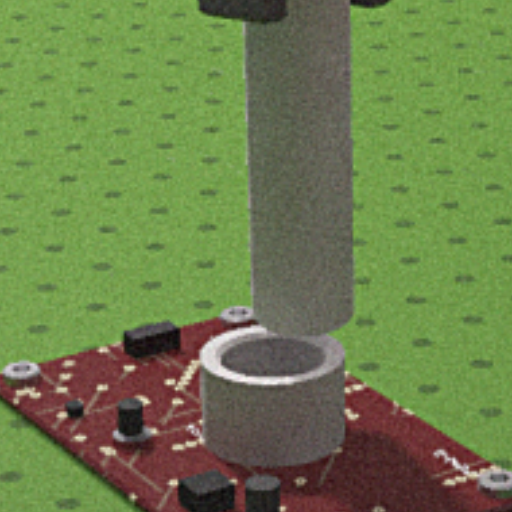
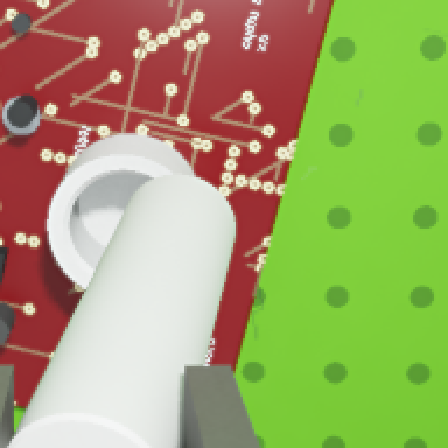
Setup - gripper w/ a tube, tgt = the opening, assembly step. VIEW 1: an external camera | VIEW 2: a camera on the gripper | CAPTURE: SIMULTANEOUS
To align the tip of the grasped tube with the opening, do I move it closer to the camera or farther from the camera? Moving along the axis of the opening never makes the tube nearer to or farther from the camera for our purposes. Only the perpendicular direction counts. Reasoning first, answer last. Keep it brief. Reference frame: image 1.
Image 1: tip at (303, 310), opening at (272, 353)
Image 2: tip at (179, 227), opening at (123, 228)
Let g be the gap along the axis, d the offset away from image 1's camera, and s the offset to the right in image 1
s ≈ 5.4 mm
In image 1 it looks 7.5 mm out along the axis: 0.91 g + 0.4 d = 7.5
In image 2 it looks -2.5 mm out along the axis: 0.31 g - 0.83 d + 0.46 s = -2.5
Solving: g = 4.8 mm, d = 7.8 mm
Final answer: closer
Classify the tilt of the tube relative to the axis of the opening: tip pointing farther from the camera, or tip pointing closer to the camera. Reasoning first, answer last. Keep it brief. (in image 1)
If it were straight, the tube would be seen about 67° from end-on
It's seen about 59° from end-on
Its tail end leans 67 - 59 = 8° closer to the camera, so its tip points farther from the camera
Final answer: farther
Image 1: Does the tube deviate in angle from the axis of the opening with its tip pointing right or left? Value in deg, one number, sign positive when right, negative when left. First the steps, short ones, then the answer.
Tip at (303, 310)
50 mm back along its center line: (297, 51)
If it were straight, that would be at (299, 36)
The difference has a component of 2.6 px left
At about 5.95 px/mm, that's 2.6 / 5.95 = 0.4 mm
Its tail end leans asin(0.4 / 50) = 0° that way
Final answer: 0
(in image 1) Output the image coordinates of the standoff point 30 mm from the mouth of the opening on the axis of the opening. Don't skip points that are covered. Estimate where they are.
(270, 190)
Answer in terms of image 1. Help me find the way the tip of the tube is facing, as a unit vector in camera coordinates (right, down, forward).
[-0.01, 0.90, 0.44]
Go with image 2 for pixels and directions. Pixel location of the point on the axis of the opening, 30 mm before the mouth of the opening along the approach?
(105, 293)
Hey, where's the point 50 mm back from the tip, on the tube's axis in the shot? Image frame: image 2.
(120, 388)
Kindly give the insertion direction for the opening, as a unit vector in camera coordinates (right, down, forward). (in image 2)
[0.10, -0.27, 0.96]
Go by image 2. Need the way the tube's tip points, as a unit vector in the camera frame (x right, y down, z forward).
[0.20, -0.36, 0.91]
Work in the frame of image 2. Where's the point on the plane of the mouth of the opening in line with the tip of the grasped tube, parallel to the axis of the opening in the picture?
(180, 218)
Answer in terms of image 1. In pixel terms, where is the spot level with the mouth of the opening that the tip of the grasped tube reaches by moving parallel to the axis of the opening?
(303, 335)
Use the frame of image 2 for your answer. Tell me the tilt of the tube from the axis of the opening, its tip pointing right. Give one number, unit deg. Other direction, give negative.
5
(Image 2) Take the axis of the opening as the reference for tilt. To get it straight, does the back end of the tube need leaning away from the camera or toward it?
Toward the camera
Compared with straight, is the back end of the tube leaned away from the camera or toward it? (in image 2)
Away from the camera
